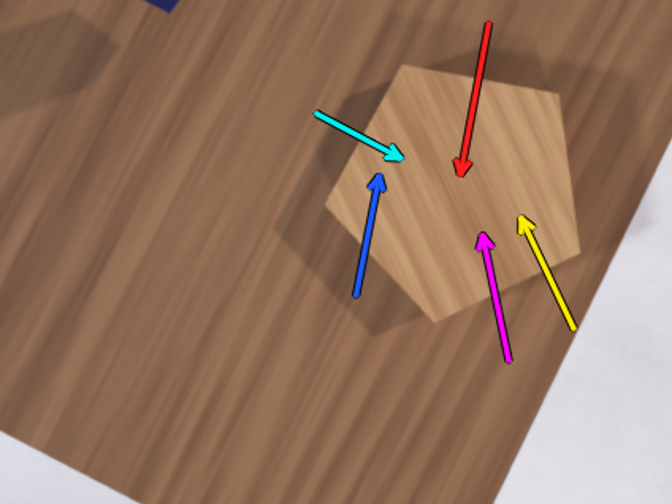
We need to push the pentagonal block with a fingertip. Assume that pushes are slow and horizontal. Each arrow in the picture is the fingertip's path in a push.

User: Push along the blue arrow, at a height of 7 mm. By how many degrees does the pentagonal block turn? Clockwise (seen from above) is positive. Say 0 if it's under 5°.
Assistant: 23
